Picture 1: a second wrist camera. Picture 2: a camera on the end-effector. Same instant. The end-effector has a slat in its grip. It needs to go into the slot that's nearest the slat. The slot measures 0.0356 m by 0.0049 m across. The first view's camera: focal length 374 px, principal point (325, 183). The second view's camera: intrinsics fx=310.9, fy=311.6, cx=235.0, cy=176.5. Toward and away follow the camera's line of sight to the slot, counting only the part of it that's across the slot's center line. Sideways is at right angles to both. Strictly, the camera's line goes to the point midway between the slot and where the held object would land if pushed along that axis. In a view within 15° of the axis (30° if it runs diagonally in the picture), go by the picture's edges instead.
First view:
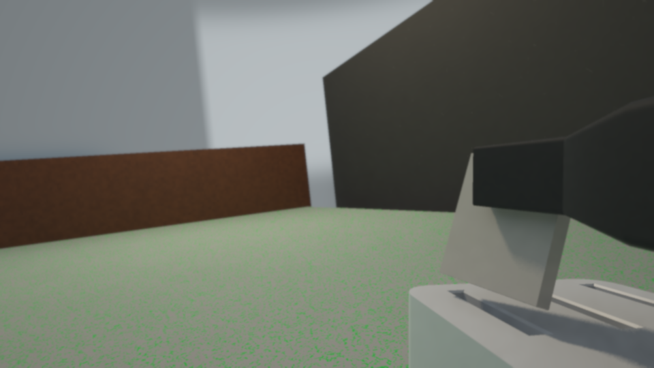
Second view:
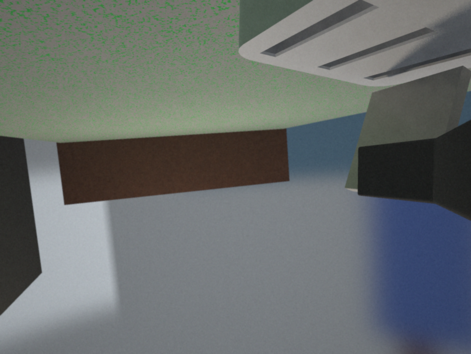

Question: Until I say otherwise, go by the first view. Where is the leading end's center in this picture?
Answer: (485, 288)
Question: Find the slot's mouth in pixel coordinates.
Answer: (490, 308)
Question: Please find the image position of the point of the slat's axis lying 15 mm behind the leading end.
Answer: (499, 235)
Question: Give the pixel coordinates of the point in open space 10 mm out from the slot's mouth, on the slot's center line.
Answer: (490, 271)
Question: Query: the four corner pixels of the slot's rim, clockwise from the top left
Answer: (449, 291), (463, 290), (548, 333), (529, 334)
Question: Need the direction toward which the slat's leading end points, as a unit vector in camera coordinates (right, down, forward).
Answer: [-0.30, 0.95, -0.11]
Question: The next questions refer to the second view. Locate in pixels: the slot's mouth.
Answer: (415, 66)
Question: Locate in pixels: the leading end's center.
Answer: (414, 83)
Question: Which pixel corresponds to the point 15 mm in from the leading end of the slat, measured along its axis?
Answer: (403, 123)
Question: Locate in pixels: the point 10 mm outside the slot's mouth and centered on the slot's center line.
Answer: (413, 96)
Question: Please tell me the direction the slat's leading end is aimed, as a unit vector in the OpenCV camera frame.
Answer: [0.30, -0.95, 0.08]
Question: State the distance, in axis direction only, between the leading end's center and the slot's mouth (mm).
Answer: 5
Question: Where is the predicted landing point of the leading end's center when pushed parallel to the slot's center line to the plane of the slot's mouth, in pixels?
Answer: (415, 67)
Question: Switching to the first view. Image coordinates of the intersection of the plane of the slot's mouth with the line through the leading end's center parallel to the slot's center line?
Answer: (485, 308)
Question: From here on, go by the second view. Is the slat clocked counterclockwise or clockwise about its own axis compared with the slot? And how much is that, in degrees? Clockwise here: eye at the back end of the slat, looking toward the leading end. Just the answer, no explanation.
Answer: 10 degrees counterclockwise
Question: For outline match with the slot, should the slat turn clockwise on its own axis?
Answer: yes
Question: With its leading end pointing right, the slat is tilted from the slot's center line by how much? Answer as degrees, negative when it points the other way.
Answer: 11
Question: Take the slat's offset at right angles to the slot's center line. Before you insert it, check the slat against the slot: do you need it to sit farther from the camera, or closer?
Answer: Closer
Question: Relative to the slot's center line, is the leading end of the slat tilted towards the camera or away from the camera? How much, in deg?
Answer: 14 degrees away
